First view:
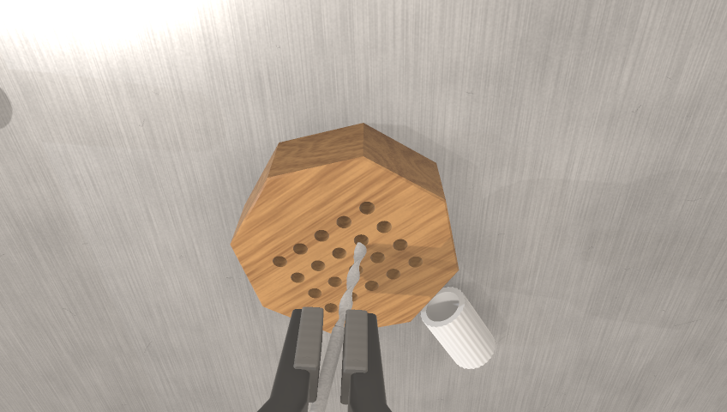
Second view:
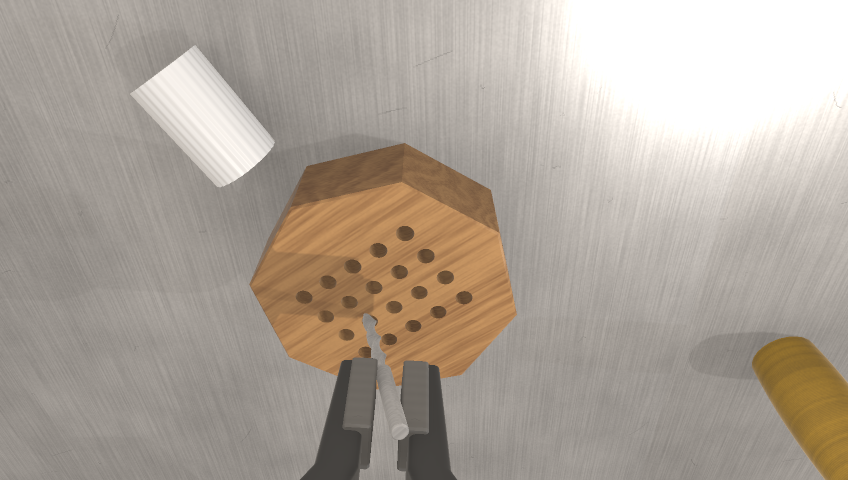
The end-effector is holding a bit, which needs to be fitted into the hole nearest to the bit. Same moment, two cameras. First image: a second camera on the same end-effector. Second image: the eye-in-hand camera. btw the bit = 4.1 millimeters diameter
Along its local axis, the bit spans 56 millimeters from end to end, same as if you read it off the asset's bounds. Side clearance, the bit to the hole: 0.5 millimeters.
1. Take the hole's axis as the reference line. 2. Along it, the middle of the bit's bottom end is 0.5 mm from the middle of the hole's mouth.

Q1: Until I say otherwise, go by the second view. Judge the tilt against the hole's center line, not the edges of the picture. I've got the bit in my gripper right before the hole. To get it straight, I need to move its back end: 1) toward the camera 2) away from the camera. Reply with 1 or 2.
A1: 2

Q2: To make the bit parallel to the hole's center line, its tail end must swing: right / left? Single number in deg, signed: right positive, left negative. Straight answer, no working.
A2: -10

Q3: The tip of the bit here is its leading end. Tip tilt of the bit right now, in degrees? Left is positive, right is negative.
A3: +10°

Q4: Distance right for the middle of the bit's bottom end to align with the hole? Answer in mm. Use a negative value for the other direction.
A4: 0.5
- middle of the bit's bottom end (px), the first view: (361, 245)
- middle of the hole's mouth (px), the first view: (361, 240)
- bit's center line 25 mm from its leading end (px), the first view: (344, 311)
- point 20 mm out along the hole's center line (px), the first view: (360, 281)
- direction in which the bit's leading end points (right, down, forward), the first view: [0.21, -0.75, 0.62]
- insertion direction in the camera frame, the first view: [0.00, -0.56, 0.83]
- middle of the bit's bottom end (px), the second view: (368, 317)
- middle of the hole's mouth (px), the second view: (369, 321)
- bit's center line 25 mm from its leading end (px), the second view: (379, 359)
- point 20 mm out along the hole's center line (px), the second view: (363, 371)
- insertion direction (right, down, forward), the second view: [0.00, -0.56, 0.83]
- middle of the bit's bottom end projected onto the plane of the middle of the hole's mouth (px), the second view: (368, 316)
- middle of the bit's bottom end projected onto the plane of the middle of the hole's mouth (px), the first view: (361, 244)
